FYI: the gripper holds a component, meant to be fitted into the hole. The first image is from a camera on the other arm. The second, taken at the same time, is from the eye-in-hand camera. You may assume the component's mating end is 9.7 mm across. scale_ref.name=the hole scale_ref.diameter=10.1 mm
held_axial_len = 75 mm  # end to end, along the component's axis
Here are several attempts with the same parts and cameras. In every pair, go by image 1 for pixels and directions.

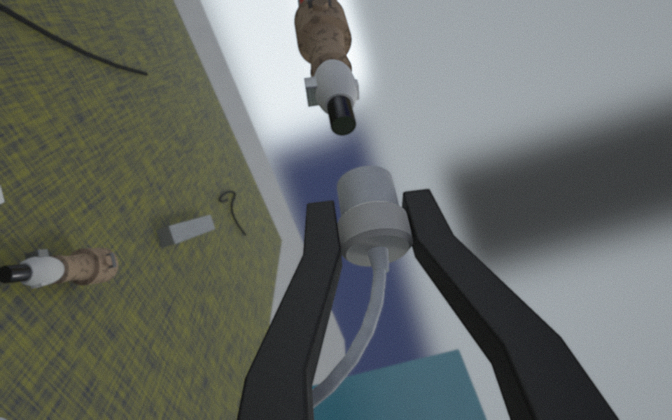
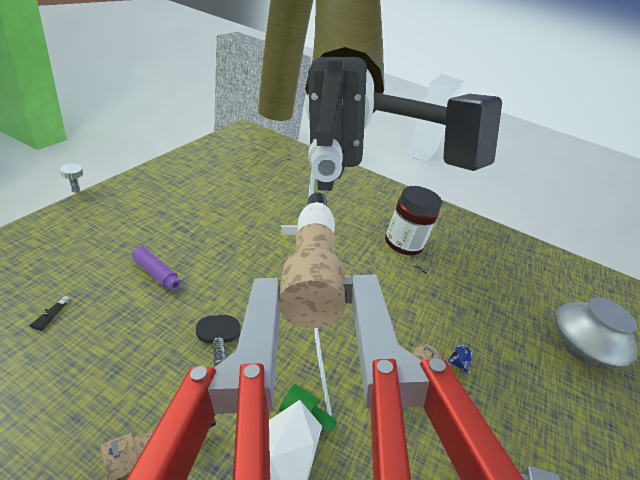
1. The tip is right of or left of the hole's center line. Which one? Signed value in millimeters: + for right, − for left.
-3.6

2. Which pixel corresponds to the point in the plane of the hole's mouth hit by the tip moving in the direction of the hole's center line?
[355, 196]

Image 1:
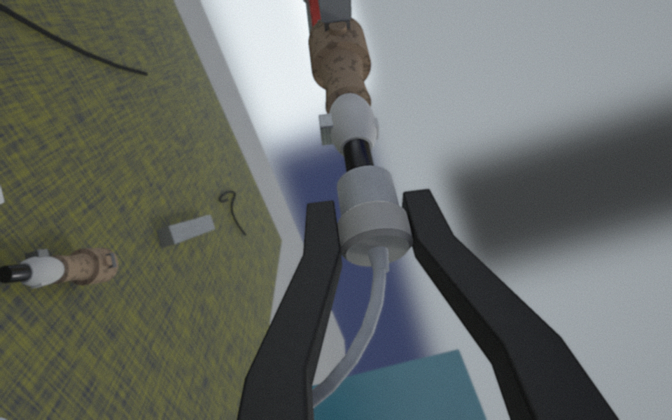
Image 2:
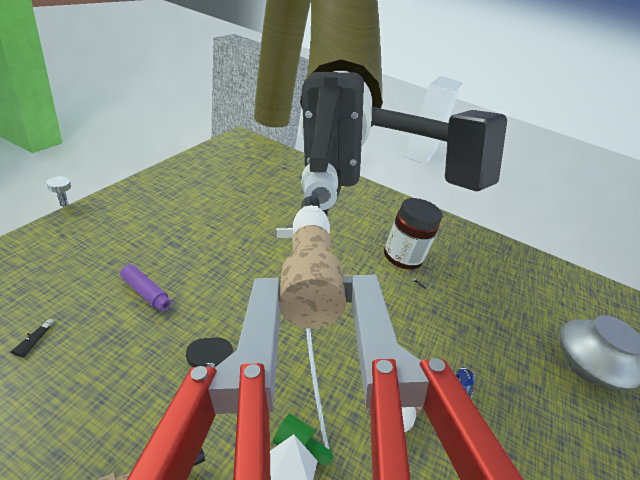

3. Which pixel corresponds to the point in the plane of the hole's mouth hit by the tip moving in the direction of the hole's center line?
[364, 194]

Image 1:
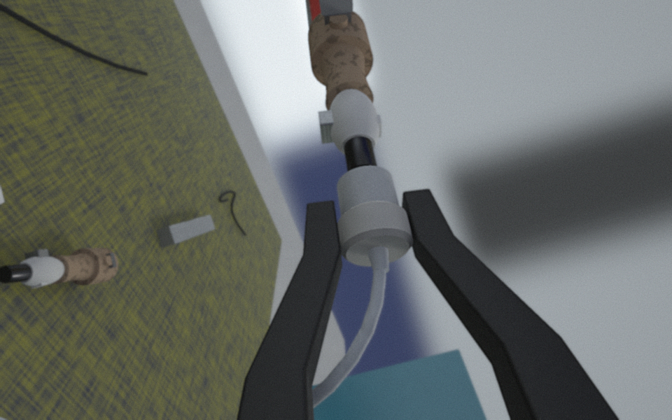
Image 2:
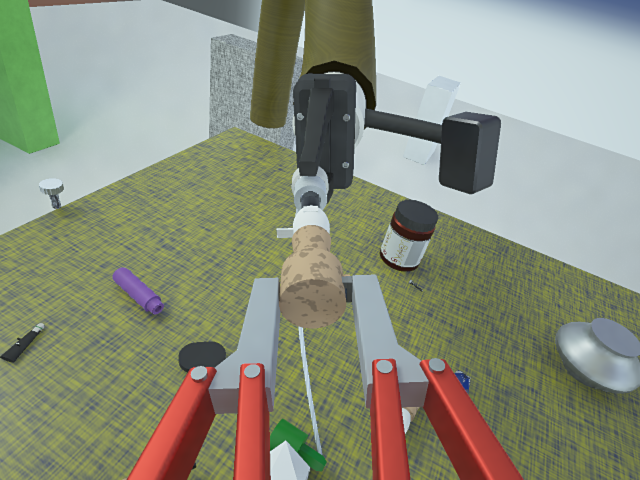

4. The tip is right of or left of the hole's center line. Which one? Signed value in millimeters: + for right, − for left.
0.1

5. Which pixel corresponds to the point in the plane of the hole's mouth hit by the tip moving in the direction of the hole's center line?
[365, 183]

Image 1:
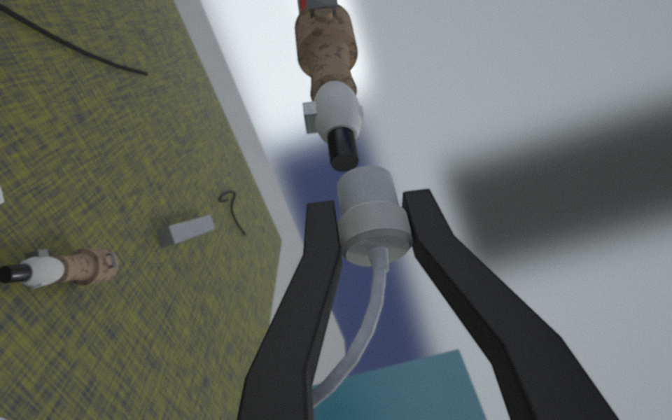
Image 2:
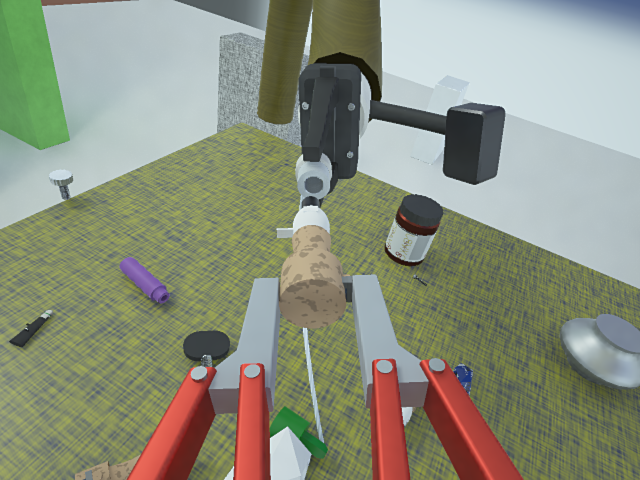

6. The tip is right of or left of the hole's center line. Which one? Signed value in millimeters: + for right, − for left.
-5.1

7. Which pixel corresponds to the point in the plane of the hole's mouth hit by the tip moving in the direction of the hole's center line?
[349, 189]

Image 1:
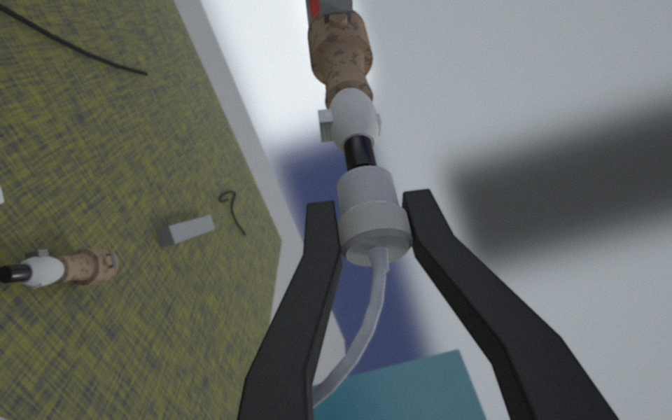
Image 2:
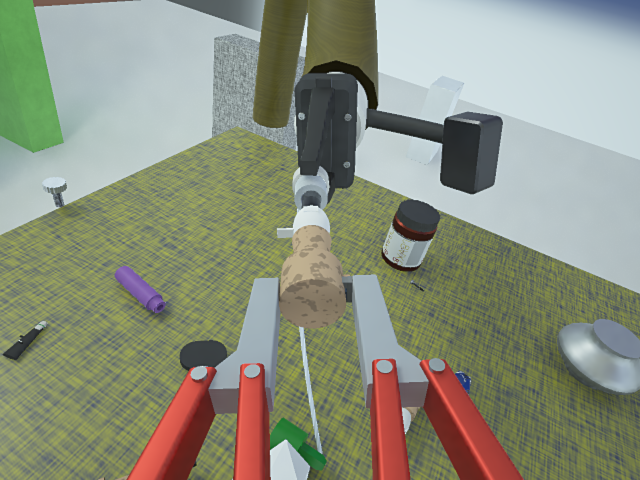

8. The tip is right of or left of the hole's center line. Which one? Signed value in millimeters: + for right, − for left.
0.0

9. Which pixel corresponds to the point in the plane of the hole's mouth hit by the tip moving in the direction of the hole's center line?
[364, 184]
